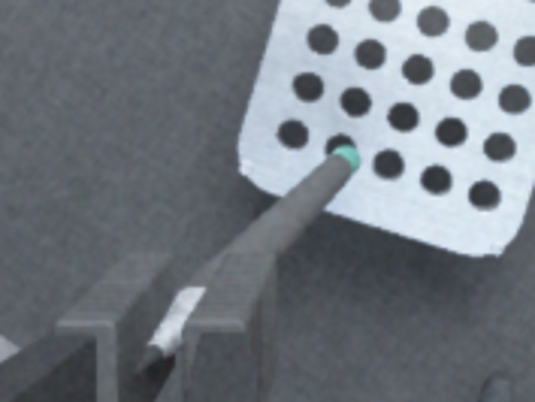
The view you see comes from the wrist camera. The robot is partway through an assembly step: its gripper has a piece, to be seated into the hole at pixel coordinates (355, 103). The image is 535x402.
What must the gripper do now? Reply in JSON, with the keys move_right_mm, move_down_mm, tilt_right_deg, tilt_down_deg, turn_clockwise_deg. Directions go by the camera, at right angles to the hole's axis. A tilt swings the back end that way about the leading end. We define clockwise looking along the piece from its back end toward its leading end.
{"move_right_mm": 1.6, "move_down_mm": -14.0, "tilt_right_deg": 8, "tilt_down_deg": 0, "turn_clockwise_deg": 0}
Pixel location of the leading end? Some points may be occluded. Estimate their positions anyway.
[346, 160]
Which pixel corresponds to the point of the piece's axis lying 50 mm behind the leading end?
[306, 201]
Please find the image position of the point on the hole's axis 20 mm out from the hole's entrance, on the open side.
[352, 111]
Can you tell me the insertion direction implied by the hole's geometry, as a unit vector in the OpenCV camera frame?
[0.03, 0.00, 1.00]
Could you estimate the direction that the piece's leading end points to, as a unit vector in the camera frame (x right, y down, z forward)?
[0.18, -0.01, 0.98]
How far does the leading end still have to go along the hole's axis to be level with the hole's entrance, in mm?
Can't tell exactly when looking along the axis: about 0 to 27 mm. A look from the side would help.
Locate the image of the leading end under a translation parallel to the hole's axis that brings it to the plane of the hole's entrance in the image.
[350, 146]
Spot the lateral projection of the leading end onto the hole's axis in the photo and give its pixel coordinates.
[352, 112]
